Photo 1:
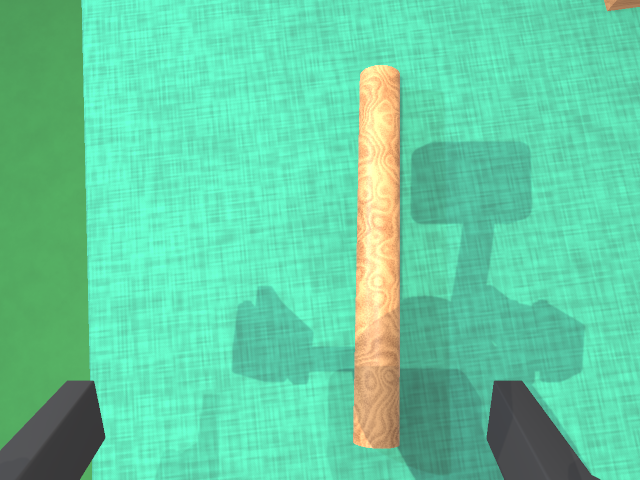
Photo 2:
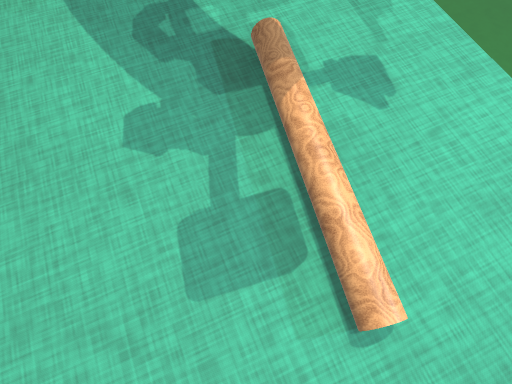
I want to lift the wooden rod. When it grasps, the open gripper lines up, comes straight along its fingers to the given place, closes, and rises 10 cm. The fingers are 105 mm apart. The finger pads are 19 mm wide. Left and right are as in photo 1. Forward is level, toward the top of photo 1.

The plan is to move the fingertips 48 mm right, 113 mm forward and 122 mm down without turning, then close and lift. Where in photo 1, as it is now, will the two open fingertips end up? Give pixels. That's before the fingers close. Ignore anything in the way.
[303, 165] and [489, 164]

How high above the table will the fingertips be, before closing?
15 mm

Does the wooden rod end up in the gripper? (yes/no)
yes

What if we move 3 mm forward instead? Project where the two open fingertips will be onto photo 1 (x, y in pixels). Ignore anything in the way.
[100, 400] and [489, 401]

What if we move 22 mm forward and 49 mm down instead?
[166, 328] and [442, 327]
